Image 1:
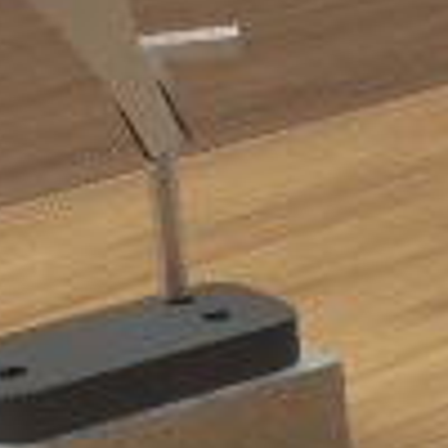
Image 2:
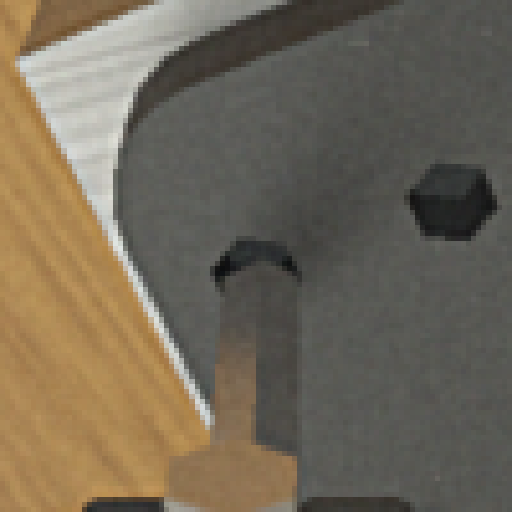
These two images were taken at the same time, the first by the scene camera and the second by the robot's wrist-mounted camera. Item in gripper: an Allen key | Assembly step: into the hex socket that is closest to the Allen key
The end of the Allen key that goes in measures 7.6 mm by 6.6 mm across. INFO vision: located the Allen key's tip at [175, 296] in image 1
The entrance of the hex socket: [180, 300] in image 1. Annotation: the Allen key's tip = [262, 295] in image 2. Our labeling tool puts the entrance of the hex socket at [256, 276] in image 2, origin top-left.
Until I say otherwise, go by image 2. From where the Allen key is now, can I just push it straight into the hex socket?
Not yet. Turn the Allen key 23° counterclockwise, as seen from its tail end. Shift the Allen key 1 mm left and 1 mm towards the camera. Then guide it straight in.
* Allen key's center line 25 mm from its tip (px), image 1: [164, 201]
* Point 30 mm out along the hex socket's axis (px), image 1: [168, 185]
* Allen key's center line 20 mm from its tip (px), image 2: [257, 414]
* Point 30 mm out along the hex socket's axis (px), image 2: [246, 460]
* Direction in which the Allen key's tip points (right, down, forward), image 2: [0.00, -0.49, 0.87]
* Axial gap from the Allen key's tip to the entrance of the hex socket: 1 mm
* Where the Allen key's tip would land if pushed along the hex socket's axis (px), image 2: [262, 288]
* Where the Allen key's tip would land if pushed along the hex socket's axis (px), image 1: [175, 301]
